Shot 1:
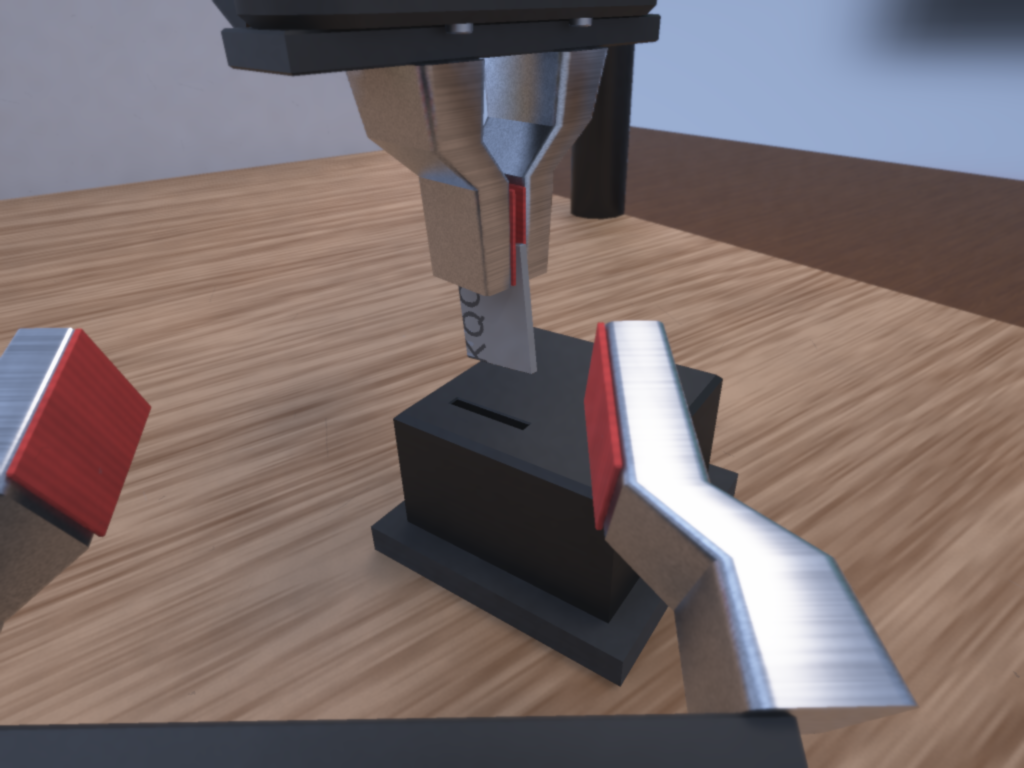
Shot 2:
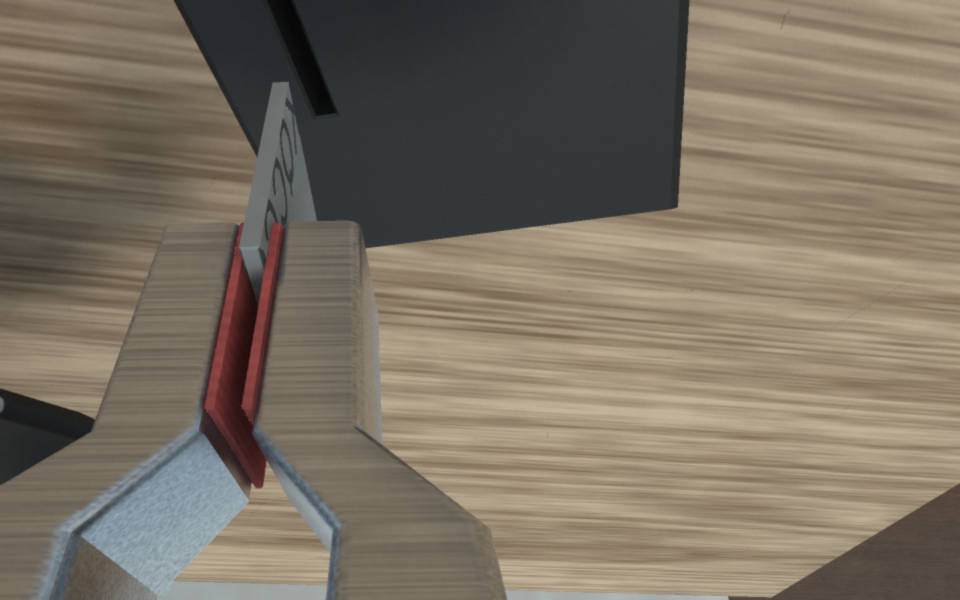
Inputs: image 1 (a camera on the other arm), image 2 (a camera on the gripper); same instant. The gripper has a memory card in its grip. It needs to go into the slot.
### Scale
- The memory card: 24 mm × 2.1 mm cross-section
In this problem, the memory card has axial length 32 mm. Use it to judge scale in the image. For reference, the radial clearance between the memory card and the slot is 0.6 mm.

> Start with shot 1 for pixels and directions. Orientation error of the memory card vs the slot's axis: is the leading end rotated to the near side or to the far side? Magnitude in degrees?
7 degrees to the near side

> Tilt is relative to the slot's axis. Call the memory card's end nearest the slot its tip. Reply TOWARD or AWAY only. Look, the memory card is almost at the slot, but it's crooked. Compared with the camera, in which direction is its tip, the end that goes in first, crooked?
TOWARD

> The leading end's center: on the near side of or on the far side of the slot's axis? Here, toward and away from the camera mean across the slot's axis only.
Near side

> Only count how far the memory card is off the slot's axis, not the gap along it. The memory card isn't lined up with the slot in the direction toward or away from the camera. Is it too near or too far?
Too near

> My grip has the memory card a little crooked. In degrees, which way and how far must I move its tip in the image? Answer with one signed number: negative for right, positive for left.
4°

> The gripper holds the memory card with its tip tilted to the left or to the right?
The tip is tilted to the right.

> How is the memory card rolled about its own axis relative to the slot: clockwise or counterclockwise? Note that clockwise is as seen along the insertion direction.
Clockwise
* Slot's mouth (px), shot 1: [488, 412]
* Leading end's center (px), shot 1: [500, 364]
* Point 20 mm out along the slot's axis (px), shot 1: [485, 348]
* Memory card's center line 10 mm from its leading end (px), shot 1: [496, 328]
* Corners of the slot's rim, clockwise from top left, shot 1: [450, 402], [457, 397], [529, 423], [522, 429]
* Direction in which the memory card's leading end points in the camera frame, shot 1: [0.10, 0.92, 0.38]
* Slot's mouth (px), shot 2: [298, 51]
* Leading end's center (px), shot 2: [296, 157]
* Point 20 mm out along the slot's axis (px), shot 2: [283, 146]
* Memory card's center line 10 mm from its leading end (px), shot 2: [290, 203]
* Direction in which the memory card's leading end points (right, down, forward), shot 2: [-0.07, -0.72, 0.69]
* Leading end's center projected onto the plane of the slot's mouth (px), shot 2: [308, 79]
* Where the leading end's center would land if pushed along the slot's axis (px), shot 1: [502, 418]

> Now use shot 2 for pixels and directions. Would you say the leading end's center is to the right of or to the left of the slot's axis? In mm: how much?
2.0 mm right
